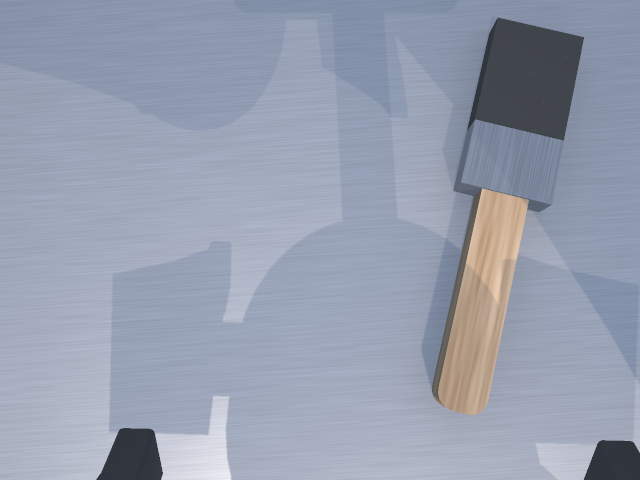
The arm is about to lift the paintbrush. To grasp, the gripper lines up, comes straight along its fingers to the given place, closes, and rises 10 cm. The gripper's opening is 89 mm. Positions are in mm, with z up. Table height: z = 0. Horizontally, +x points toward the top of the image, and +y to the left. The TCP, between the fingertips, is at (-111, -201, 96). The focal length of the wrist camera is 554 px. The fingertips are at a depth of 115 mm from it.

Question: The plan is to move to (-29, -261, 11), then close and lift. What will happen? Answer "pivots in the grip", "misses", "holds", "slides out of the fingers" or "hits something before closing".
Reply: holds
